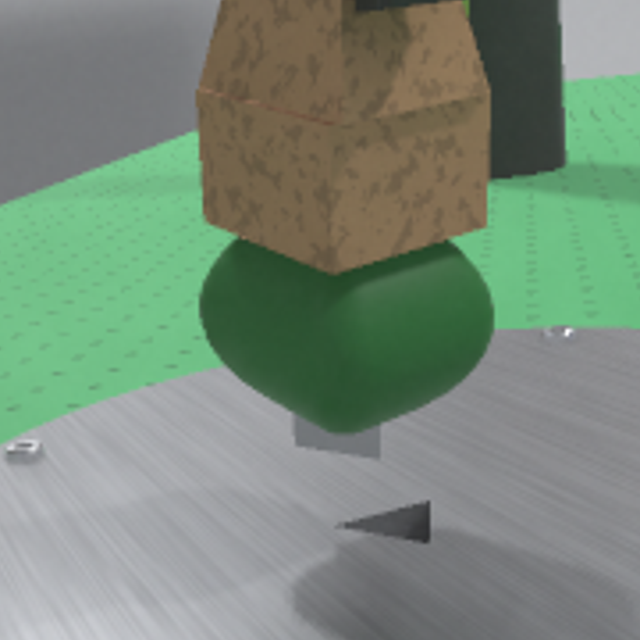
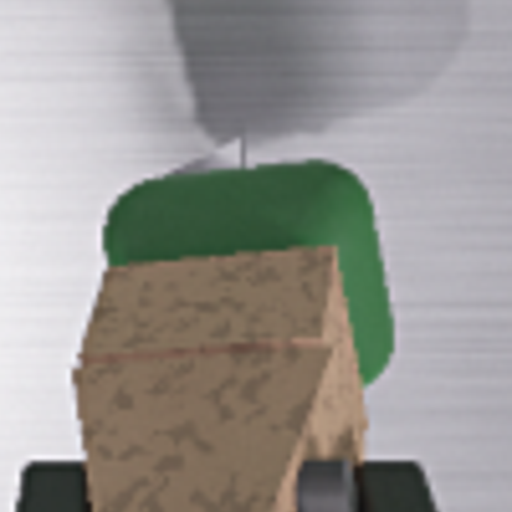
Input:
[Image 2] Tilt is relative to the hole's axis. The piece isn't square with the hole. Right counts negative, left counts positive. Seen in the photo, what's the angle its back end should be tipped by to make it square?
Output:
-10°
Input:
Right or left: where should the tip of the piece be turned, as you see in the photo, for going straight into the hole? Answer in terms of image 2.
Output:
left
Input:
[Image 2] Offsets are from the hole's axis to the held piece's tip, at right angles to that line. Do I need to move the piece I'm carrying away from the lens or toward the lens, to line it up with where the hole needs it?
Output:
I need to move it away from the lens.
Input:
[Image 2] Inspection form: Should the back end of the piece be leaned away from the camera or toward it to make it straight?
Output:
The back end should be leaned 2° away from the camera.
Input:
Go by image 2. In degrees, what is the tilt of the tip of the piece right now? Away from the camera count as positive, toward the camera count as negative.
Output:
+2°
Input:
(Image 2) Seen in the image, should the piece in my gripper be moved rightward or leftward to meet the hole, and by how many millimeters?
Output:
Leftward, 5.8 mm
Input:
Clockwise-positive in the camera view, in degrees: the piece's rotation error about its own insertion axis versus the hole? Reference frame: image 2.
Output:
-13°
